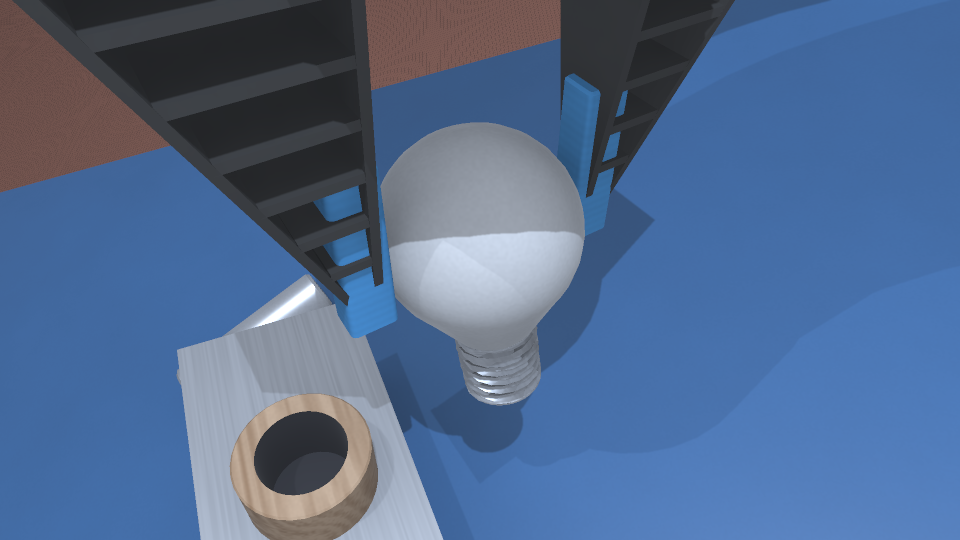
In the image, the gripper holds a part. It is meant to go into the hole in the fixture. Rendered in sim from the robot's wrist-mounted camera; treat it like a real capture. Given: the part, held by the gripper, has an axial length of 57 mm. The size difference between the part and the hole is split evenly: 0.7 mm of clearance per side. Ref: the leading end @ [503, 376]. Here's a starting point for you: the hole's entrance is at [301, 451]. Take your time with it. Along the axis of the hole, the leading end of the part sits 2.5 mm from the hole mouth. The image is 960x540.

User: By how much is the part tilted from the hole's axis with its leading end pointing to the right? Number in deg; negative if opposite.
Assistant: 7
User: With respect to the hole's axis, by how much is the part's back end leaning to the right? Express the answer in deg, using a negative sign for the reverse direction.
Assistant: -7
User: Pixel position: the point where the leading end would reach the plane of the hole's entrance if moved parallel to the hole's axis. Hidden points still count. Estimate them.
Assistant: [502, 383]
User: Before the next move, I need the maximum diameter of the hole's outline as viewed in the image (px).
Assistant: 98 px
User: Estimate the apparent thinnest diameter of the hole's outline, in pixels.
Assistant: 79 px
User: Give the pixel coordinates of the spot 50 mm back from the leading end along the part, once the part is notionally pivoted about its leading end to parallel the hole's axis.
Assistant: [515, 194]
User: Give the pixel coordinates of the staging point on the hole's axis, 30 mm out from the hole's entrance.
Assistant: [268, 361]
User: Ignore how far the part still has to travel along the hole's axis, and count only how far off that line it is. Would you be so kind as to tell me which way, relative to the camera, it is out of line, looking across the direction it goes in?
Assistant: Away from the camera
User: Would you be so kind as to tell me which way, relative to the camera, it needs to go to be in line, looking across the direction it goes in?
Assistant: Toward the camera
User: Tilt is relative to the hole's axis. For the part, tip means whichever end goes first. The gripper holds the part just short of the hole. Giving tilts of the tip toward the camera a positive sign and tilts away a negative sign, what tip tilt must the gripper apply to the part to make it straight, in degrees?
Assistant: -8°
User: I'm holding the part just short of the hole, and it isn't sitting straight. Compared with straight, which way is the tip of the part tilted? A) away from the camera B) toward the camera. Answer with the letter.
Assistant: B
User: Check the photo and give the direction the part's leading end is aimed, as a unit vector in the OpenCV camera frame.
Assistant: [0.14, 0.77, 0.62]
